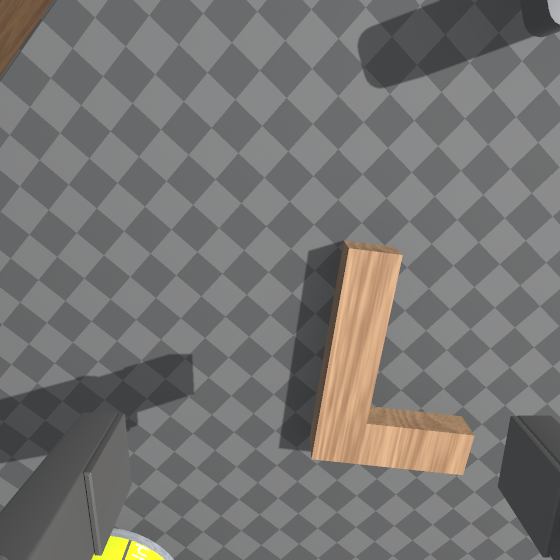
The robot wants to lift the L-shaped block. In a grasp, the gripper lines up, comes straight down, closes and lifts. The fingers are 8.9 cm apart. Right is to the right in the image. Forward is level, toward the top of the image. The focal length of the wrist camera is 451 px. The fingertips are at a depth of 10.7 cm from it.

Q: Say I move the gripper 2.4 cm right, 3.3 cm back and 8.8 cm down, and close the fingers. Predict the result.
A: It's held firmly, and lifts cleanly.

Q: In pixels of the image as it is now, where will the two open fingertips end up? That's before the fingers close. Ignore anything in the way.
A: [252, 383] and [451, 384]

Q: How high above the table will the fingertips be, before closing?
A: 1.2 cm

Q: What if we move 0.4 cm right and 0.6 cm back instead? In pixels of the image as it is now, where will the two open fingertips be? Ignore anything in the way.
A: [147, 471] and [515, 473]
